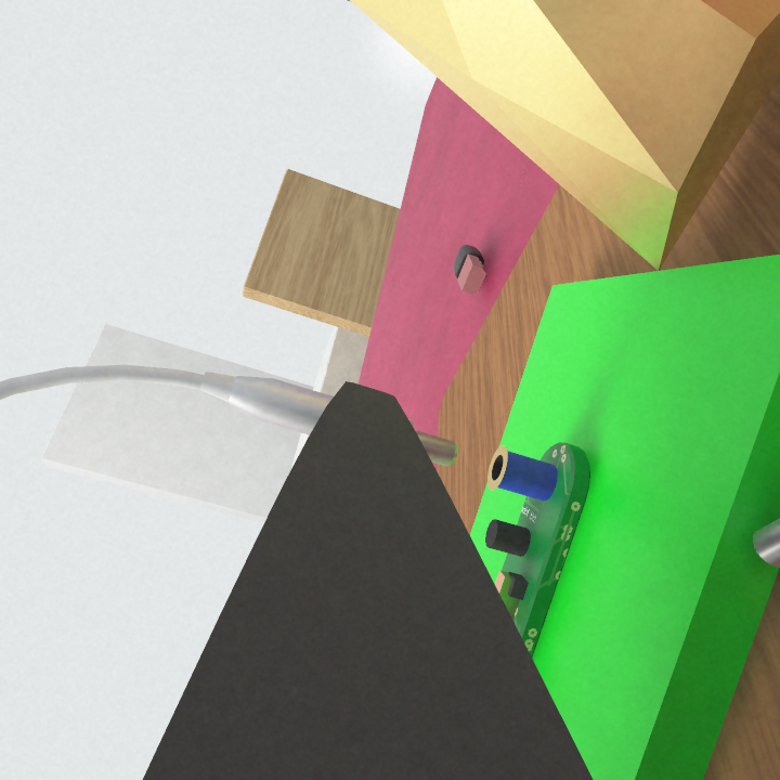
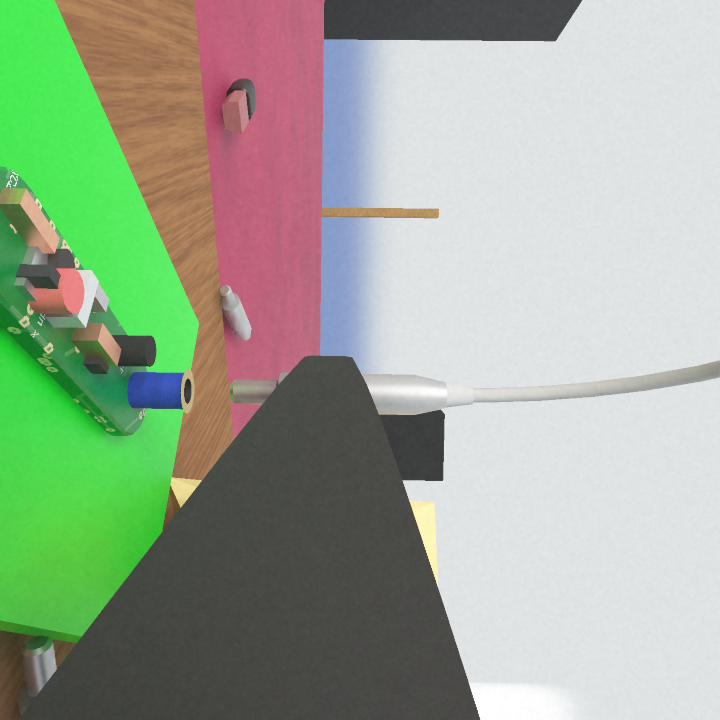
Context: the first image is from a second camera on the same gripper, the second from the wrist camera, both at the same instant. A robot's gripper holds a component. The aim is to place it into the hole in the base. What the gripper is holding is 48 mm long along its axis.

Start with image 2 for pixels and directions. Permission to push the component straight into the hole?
Yes. It's lined up and straight, so guide it straight in.
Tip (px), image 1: (454, 455)
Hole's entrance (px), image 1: (497, 467)
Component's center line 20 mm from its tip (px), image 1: (364, 428)
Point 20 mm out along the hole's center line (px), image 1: (410, 441)
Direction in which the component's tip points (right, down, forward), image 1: [0.94, 0.29, 0.16]
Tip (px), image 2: (232, 391)
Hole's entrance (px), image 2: (187, 391)
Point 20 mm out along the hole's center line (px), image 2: (276, 392)
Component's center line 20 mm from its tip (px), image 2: (321, 393)
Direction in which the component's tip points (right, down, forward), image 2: [-1.00, -0.02, 0.02]
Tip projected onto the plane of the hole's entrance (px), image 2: (187, 390)
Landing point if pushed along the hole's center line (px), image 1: (497, 467)
